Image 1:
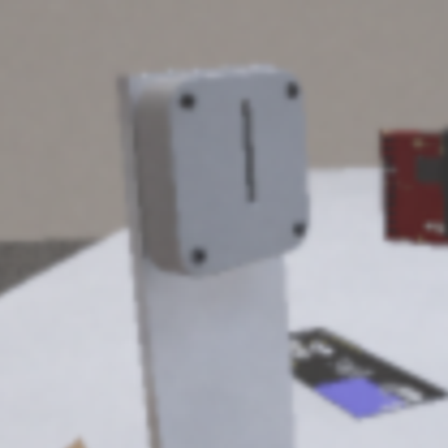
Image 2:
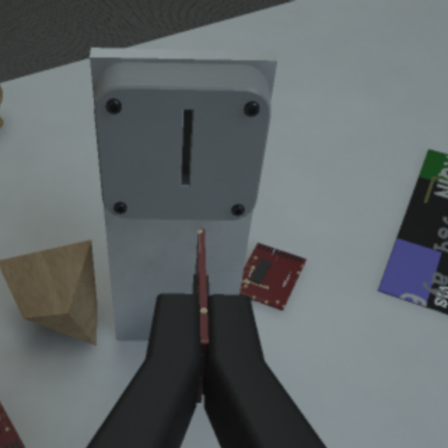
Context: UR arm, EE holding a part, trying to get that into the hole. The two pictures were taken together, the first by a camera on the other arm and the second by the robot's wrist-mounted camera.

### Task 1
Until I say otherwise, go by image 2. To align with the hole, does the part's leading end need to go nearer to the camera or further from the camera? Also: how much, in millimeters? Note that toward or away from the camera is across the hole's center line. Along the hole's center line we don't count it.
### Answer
nearer, 6.9 mm
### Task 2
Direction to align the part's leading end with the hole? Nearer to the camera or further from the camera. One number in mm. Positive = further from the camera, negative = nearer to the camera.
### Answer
-6.9
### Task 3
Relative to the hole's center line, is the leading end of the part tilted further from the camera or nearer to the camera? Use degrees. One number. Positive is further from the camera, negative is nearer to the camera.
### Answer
0
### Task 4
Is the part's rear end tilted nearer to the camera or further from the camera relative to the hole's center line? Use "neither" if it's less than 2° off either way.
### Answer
neither
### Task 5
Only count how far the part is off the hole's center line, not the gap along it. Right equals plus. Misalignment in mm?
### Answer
2.8 mm
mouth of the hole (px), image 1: (249, 152)
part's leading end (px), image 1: (382, 185)
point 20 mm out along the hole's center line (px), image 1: (313, 154)
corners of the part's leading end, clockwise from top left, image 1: (378, 130), (382, 129), (387, 240), (382, 241)
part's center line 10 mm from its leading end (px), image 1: (421, 188)
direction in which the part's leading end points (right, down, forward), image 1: [-0.76, -0.10, 0.65]
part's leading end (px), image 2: (198, 263)
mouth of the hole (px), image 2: (186, 150)
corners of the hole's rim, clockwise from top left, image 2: (183, 110), (192, 110), (188, 185), (180, 185)
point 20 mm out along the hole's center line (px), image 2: (186, 199)
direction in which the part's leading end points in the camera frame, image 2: [0.01, -0.81, 0.59]
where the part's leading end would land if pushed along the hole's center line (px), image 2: (196, 169)
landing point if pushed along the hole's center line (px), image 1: (259, 178)
